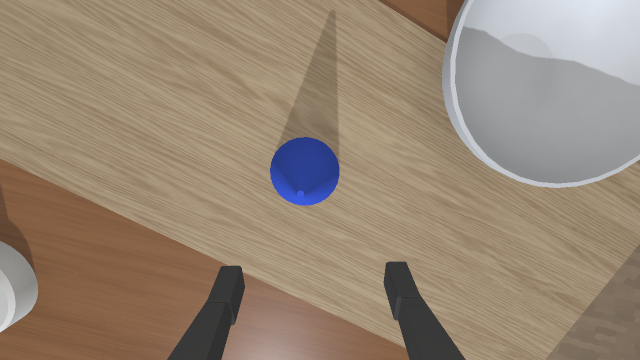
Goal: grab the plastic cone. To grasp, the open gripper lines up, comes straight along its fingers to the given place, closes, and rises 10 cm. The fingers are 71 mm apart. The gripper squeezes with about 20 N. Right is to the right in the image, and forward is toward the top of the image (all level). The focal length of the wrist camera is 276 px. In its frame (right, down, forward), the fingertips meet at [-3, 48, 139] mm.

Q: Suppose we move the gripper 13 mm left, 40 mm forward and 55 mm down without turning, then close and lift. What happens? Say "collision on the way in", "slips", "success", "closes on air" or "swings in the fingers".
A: success
